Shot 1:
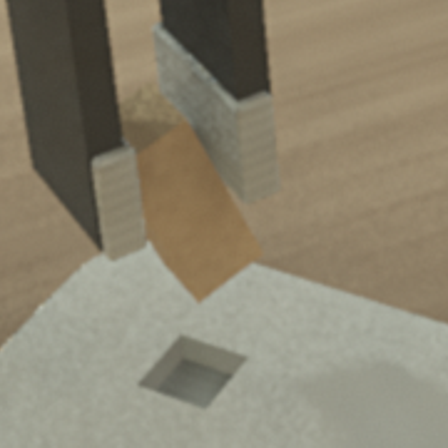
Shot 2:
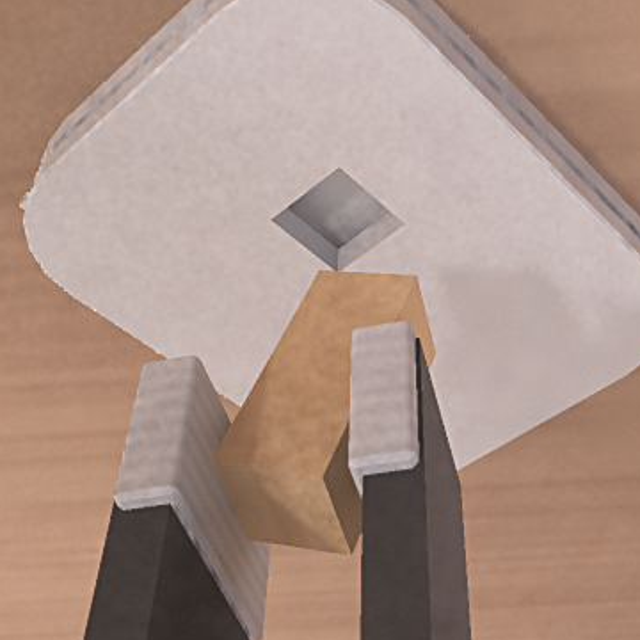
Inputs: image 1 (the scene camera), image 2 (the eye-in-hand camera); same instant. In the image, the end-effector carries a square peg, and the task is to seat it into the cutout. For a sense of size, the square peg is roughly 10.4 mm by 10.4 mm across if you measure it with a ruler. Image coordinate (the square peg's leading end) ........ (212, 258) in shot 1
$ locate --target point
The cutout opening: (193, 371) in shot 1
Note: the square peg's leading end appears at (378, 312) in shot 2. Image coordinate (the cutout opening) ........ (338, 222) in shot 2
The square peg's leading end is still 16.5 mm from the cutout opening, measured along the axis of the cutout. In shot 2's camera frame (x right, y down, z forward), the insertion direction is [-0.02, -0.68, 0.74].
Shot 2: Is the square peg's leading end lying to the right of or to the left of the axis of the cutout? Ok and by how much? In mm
right, 4.5 mm
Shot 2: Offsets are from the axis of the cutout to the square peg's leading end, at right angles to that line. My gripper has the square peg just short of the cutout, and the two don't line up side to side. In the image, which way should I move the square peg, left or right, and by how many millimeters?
Left, 4.5 mm
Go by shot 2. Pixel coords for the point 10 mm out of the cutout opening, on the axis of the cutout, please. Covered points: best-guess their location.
(335, 280)
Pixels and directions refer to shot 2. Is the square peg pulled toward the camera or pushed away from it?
pulled
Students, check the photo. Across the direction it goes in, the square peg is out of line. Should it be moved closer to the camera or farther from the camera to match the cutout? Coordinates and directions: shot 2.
Farther
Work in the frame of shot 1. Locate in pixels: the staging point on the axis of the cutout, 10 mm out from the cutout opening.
(186, 313)
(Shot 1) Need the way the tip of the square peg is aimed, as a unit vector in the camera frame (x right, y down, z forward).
[0.33, 0.75, 0.57]
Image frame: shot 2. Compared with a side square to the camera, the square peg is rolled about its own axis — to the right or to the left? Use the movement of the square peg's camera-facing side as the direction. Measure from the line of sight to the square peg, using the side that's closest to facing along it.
left
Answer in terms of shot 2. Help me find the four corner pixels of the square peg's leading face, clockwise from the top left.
(319, 270), (416, 275), (436, 353), (343, 346)
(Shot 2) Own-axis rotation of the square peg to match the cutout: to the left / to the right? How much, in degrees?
left, 30°
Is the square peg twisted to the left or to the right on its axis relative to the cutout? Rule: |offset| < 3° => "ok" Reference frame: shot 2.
right
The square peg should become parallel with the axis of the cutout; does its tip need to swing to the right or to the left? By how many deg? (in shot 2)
left, 19°
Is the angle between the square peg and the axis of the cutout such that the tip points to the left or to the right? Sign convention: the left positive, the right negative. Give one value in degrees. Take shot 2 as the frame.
-19
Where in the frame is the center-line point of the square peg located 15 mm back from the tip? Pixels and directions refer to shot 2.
(325, 420)
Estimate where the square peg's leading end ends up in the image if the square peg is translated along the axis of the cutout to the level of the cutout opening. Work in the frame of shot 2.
(378, 212)
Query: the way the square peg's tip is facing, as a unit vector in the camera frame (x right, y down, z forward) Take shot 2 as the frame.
[0.30, -0.66, 0.69]
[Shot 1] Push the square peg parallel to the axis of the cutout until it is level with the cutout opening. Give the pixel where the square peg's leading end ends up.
(223, 354)
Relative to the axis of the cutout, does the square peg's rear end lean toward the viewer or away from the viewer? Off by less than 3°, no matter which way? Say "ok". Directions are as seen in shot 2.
ok
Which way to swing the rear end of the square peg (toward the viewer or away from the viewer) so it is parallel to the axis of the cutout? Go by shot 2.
toward
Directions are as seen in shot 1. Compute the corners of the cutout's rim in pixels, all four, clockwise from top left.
(180, 334), (249, 357), (206, 409), (136, 385)
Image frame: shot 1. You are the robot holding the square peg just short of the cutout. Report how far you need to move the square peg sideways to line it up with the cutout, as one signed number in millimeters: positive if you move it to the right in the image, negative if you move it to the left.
-4.2 mm
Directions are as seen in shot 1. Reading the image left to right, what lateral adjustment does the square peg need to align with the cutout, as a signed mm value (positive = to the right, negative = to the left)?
-4.2 mm
